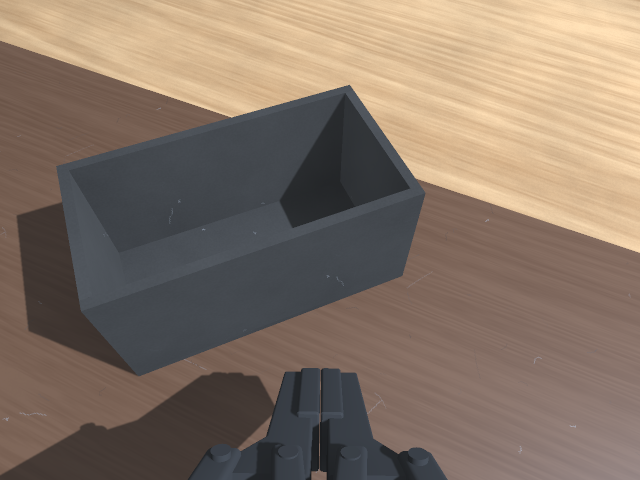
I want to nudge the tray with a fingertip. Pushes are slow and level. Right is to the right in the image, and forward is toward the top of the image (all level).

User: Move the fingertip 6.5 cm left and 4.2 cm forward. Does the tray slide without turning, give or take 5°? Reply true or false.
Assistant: false

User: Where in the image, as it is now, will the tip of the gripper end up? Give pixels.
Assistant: (142, 276)

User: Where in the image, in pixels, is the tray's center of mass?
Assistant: (248, 233)

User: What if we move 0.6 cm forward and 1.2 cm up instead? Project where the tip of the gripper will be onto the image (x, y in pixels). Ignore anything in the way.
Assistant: (320, 360)

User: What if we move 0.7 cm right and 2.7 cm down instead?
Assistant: (340, 416)
